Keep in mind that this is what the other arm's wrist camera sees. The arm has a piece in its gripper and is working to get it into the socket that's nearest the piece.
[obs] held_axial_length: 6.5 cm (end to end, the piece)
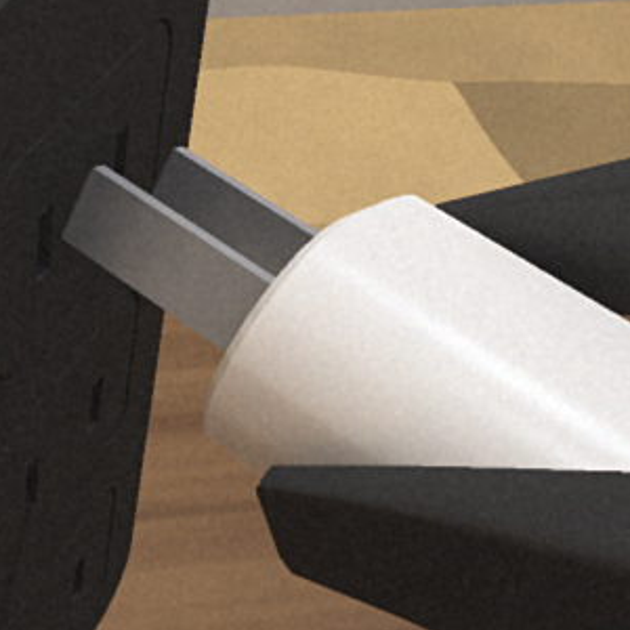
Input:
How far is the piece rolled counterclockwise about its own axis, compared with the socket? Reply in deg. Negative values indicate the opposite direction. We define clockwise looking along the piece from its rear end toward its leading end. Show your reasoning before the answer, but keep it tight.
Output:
Across its leading end, its midline runs from (105, 221) to (136, 154)
Matched to the socket, that would run from (113, 216) to (128, 158)
So it's rolled about 22° clockwise
=> -22

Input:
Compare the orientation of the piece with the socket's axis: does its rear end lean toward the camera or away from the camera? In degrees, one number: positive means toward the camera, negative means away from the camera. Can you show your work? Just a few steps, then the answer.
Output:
If it were straight, the piece would be seen about 71° from end-on
It's seen about 68° from end-on
Its rear end leans 71 - 68 = 3° toward the camera, so its leading end points away from the camera
=> 3

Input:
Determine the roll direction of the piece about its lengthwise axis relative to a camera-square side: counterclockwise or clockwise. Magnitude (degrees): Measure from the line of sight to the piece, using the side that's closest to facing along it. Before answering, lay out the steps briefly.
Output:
Across its leading end, its midline runs from (105, 221) to (136, 154)
Square to the camera, that would run from (98, 221) to (143, 155)
So it's rolled about 23° counterclockwise
=> 23° counterclockwise

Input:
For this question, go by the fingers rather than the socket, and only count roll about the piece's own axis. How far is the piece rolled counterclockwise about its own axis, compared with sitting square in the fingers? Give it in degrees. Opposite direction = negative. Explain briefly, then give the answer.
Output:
Across its leading end, its midline runs from (105, 221) to (136, 154)
Square in the fingers, that would run from (113, 216) to (128, 158)
So it's rolled about 22° clockwise
=> -22

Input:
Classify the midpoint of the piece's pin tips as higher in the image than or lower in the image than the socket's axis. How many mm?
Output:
2.1 mm higher

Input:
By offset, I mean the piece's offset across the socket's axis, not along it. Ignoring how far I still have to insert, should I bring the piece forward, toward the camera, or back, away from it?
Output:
I should bring it back.

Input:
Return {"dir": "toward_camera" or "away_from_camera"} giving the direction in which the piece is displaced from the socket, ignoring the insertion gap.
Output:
{"dir": "toward_camera"}
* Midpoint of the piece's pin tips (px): (120, 188)
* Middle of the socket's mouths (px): (83, 201)
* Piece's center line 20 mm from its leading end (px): (330, 326)
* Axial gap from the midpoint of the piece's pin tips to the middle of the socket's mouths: 3.2 mm
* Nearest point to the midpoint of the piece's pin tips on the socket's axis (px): (118, 214)
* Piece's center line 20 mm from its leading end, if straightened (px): (361, 278)
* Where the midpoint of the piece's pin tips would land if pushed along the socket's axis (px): (85, 175)
